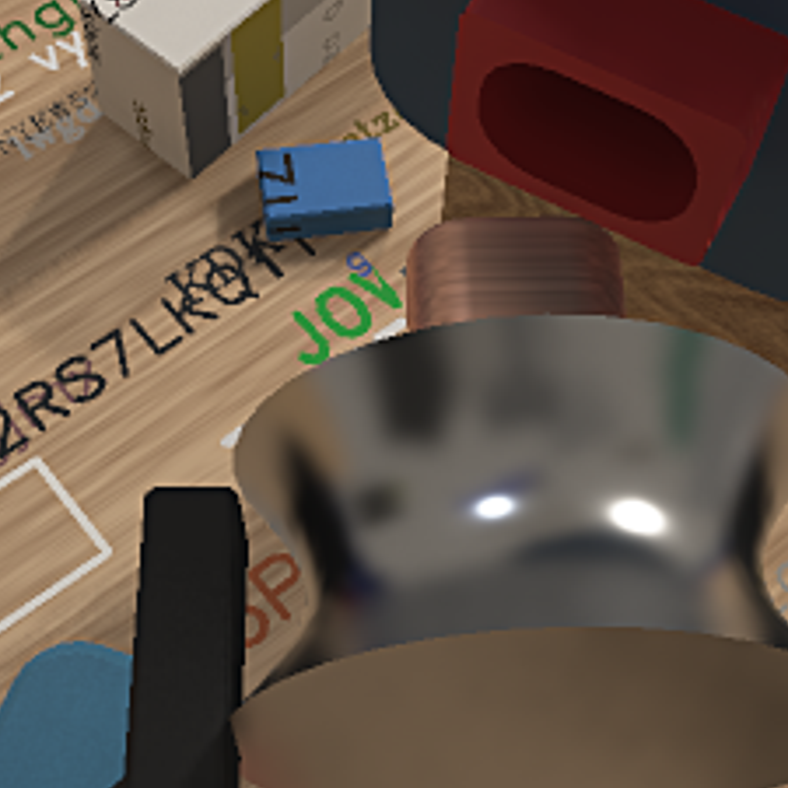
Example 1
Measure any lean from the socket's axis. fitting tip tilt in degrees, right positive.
-28

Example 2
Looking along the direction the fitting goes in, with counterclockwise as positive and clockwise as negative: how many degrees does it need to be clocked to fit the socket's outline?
-3°

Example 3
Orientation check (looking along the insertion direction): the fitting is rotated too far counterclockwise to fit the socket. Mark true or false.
True

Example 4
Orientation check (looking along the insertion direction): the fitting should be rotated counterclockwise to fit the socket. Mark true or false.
False

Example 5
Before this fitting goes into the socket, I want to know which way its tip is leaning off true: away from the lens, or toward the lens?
Away from the lens

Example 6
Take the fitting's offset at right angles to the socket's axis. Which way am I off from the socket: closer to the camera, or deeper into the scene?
Deeper into the scene.
